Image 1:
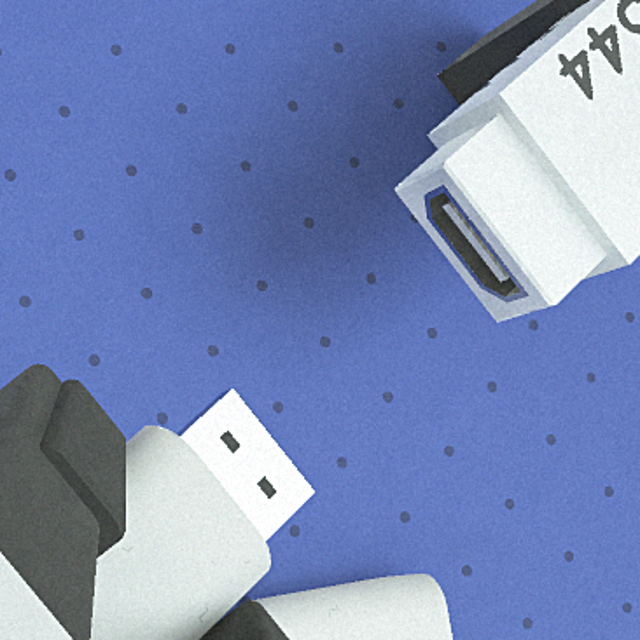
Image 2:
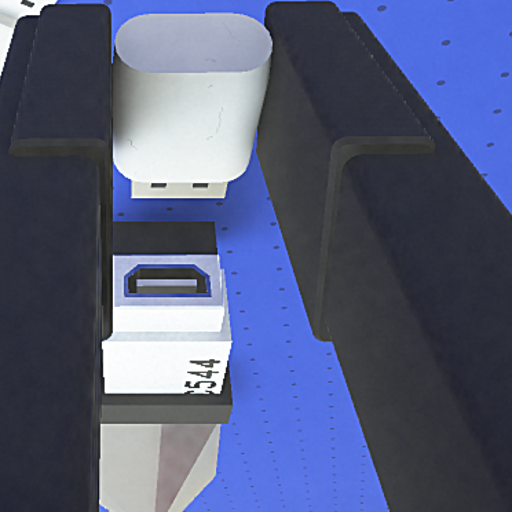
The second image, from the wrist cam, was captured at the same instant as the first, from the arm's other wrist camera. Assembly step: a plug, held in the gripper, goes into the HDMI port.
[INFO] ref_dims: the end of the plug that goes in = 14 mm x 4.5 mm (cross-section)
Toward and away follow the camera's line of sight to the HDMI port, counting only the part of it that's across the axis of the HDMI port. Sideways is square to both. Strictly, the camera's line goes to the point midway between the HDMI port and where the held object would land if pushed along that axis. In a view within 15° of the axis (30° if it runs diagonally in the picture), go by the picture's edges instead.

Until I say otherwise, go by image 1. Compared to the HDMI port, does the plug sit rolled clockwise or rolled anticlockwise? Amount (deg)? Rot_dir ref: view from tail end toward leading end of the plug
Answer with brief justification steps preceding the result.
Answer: Across its leading end, its midline runs from (224, 390) to (305, 492)
Matched to the HDMI port, that would run from (224, 390) to (305, 492)
So it's rolled about 0°
Answer: 0°

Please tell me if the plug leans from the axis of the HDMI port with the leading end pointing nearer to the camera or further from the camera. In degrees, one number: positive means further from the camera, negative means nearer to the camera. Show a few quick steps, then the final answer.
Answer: If it were straight, the plug would be seen about 68° from end-on
It's seen about 64° from end-on
Its tail end leans 68 - 64 = 4° nearer to the camera, so its leading end points further from the camera
Answer: 4

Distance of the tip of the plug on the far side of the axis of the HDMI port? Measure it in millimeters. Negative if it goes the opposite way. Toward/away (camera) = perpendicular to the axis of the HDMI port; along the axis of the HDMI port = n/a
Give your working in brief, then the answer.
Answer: Image 1: leading end at (265, 442), HDMI port at (470, 247)
Image 2: leading end at (177, 185), HDMI port at (166, 280)
Let g be the gap along the axis, d the offset away from image 1's camera, and s the offset downward in image 1
s ≈ 0.5 mm
In image 1 it looks 28.8 mm out along the axis: 0.83 g + 0.56 d = 28.8
In image 2 it looks 14.1 mm out along the axis: 0.45 g + 0.84 d - 0.3 s = 14.1
Solving: g = 36.4 mm, d = -2.5 mm
Answer: -2.5
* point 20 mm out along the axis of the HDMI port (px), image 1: (356, 352)
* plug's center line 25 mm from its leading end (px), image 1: (100, 597)
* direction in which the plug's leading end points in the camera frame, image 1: [0.71, -0.61, 0.36]
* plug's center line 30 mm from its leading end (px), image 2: (190, 68)
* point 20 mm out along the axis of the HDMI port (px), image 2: (171, 225)
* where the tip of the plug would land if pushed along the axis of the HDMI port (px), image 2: (168, 293)
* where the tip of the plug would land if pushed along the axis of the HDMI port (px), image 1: (483, 241)

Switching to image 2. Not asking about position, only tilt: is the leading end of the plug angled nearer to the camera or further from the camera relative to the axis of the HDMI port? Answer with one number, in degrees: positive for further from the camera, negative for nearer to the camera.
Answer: 4

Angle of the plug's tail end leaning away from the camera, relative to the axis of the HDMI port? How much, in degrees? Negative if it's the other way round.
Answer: -4

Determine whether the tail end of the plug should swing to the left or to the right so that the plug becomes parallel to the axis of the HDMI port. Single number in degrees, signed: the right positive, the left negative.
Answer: -1
